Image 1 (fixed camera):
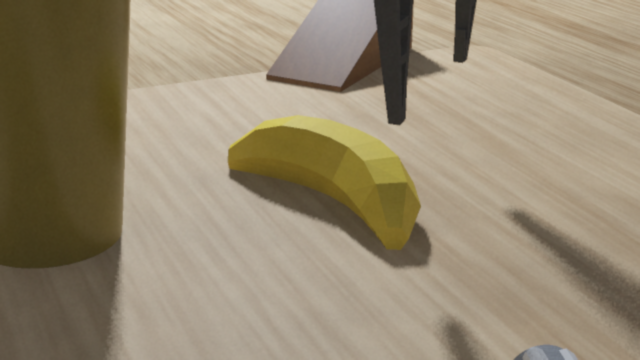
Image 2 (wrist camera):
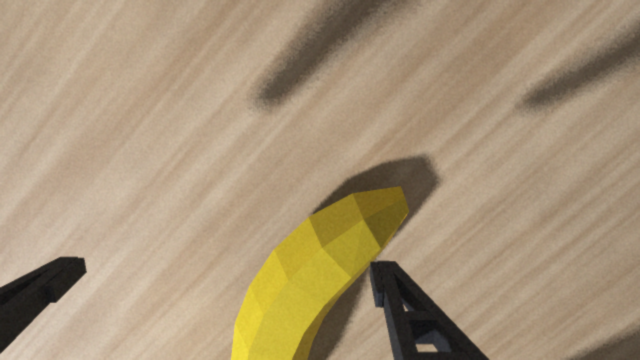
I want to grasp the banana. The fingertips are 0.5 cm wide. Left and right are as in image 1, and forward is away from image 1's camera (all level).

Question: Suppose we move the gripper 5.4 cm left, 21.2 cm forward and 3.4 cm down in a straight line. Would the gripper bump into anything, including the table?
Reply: Yes.
